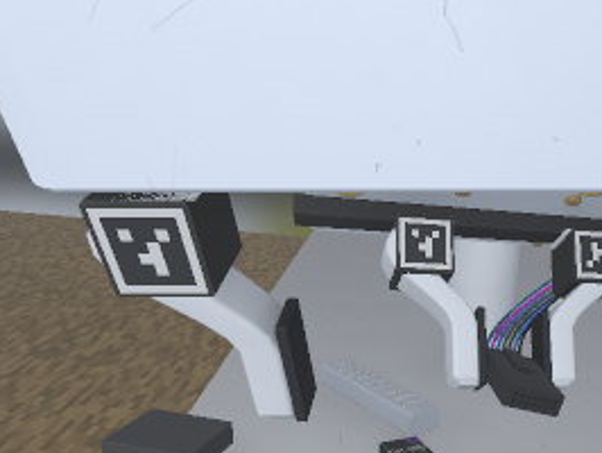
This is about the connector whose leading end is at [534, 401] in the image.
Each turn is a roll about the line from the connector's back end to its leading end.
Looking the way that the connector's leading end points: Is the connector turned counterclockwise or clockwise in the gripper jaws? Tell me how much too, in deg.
counterclockwise, 12 degrees

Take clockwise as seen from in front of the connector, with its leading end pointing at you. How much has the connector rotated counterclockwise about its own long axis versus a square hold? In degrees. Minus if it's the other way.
-12

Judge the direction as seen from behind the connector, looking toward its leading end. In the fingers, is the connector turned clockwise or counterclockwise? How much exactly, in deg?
counterclockwise, 12 degrees

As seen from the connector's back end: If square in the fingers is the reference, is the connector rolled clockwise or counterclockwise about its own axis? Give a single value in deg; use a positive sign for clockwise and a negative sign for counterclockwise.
-12
